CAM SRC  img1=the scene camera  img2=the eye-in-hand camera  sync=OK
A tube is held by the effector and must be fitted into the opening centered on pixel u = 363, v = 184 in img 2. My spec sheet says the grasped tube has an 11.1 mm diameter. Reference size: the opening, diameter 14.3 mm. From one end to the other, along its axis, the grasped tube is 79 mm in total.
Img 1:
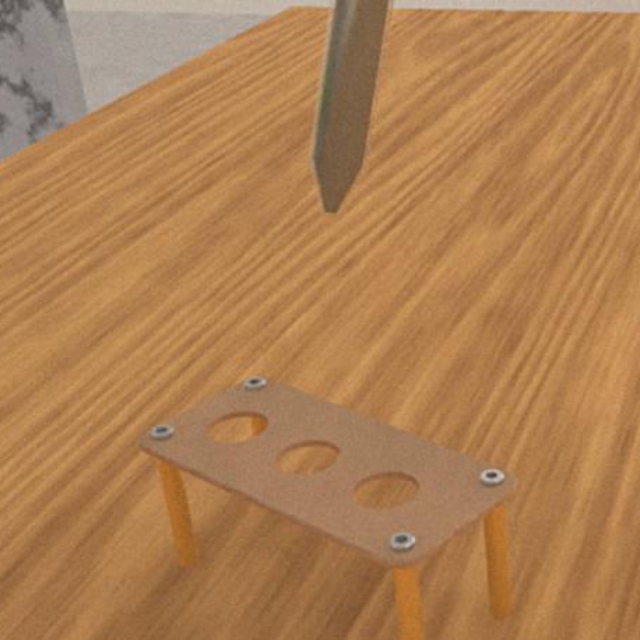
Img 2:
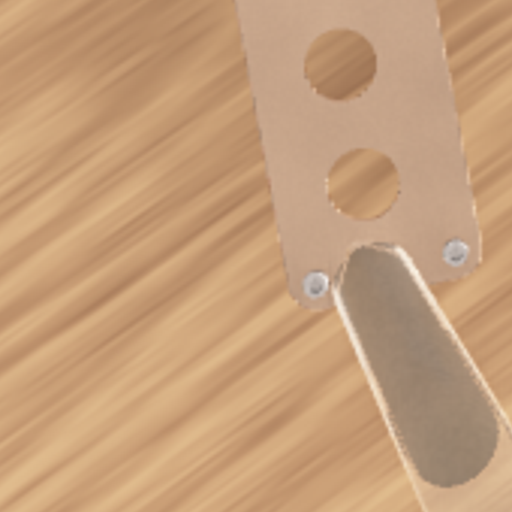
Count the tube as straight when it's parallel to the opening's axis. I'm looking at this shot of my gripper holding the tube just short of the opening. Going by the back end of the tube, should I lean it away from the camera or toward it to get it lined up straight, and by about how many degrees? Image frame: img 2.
Toward the camera, 5°

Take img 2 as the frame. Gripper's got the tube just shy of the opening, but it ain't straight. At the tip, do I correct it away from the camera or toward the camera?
Away

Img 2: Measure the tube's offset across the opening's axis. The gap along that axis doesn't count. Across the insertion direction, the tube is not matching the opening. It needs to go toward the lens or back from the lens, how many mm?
Back from the lens, 9 mm.

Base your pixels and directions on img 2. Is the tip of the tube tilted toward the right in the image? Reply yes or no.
no

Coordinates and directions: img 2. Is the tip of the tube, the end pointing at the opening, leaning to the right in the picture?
No

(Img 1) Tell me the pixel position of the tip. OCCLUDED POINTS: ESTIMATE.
[329, 215]

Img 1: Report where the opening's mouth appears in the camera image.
[385, 489]

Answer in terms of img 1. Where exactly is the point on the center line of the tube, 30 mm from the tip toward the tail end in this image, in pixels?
[353, 60]

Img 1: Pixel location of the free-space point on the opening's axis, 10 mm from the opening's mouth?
[380, 449]

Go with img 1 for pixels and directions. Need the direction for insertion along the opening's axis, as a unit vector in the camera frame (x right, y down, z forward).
[0.03, 0.88, 0.48]

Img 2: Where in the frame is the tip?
[357, 250]

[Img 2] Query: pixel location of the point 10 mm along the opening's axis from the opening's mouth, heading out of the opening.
[362, 200]

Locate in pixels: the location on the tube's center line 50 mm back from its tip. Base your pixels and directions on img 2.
[474, 478]

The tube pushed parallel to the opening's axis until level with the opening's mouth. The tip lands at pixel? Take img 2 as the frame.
[364, 139]

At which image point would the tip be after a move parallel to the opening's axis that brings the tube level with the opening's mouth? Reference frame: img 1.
[363, 473]
